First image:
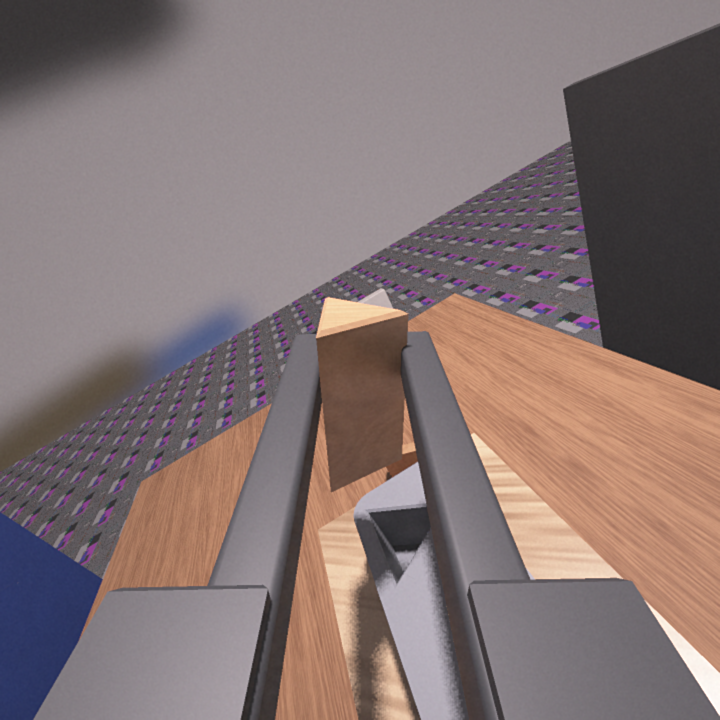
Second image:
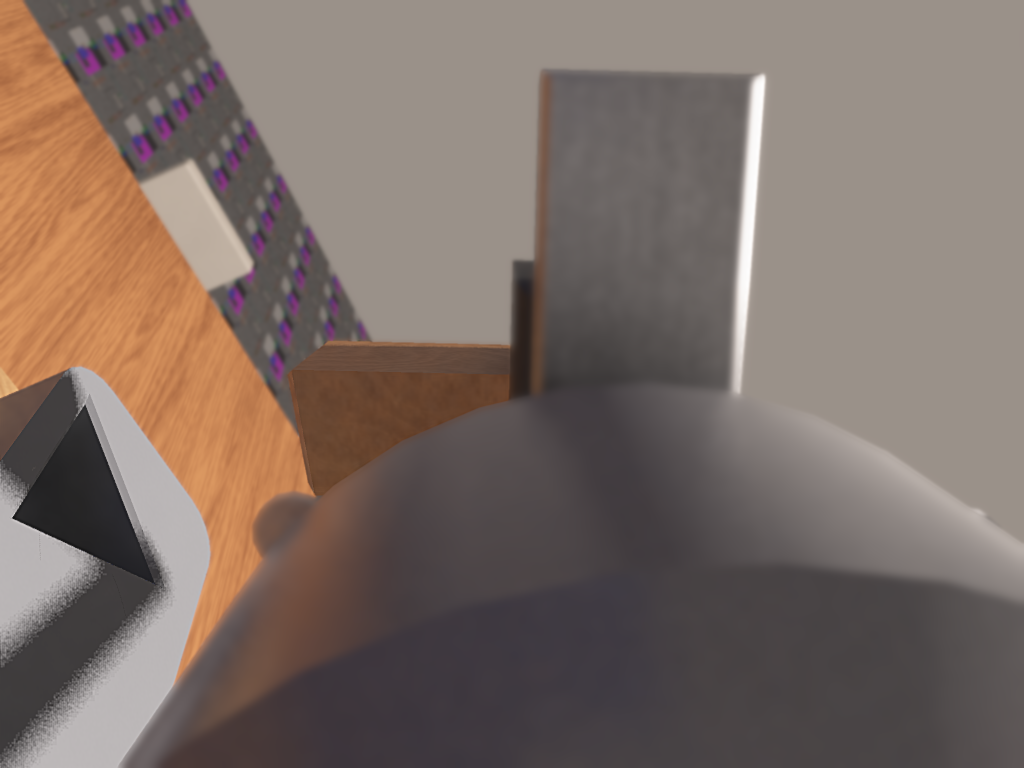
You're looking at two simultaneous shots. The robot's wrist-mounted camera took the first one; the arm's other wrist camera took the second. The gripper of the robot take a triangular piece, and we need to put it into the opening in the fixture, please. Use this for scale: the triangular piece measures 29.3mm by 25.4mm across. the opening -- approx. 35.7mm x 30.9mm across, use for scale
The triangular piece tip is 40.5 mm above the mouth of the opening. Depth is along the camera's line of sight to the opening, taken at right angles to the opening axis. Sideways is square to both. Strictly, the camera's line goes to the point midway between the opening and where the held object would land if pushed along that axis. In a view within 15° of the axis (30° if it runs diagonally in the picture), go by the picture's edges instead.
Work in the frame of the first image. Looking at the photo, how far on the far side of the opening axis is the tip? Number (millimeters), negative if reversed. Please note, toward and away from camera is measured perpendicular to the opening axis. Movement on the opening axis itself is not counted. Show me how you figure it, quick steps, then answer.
The first image: tip at [356, 462], opening at [401, 530]
The second image: tip at [305, 401], opening at [93, 498]
Let g be the gap along the axis, d the offset away from the first image's camera, and s the offset to the right in the first image
s ≈ 0.3 mm
In the first image it looks 27.4 mm out along the axis: 0.62 g + 0.79 d = 27.4
In the second image it looks 36.3 mm out along the axis: 0.86 g + 0.43 d + 0.27 s = 36.3
Solving: g = 40.8 mm, d = 2.7 mm
Final answer: +2.7

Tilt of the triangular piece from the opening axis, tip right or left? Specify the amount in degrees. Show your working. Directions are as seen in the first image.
Tip at [356, 462]
50 mm back along its center line: [351, 341]
If it were straight, that would be at [285, 357]
The difference has a component of 62.0 px right
At about 3.28 px/mm, that's 62.0 / 3.28 = 18.9 mm
Its back end leans asin(18.9 / 50) = 22° that way, so its tip points left
Final answer: 22 degrees left

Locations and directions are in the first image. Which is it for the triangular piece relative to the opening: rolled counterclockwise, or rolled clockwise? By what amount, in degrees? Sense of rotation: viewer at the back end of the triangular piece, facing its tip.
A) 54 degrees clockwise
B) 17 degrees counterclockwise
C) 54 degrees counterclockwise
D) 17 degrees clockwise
D
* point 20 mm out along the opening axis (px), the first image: [381, 501]
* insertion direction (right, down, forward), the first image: [0.43, 0.78, 0.45]
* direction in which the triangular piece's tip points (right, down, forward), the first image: [0.03, 0.87, 0.49]
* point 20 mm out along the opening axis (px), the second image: [196, 455]
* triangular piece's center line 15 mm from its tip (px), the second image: [393, 403]
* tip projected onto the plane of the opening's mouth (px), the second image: [98, 488]
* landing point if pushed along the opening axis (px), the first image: [398, 524]
